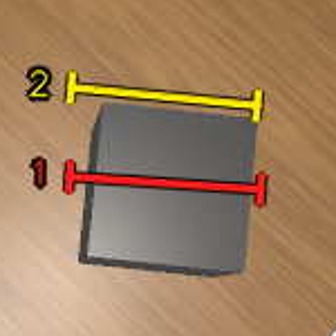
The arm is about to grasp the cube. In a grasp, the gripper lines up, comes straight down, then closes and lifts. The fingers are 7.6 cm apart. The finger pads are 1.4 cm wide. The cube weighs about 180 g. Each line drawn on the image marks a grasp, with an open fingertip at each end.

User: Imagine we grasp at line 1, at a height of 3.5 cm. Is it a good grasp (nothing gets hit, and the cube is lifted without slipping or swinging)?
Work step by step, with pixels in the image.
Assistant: Open fingertips: [69, 176] and [260, 189]
Way in: clear.
The fingers overlap it by 2.3 cm from their tips.
Width at the pads: 5.8 cm
Once gripped, the pads press on it head-on.
Weight: about 180 g
Center of mass: [161, 196], 0.5 cm horizontally from the middle of where it's gripped
The pads can hold that.
Answer: Yes.
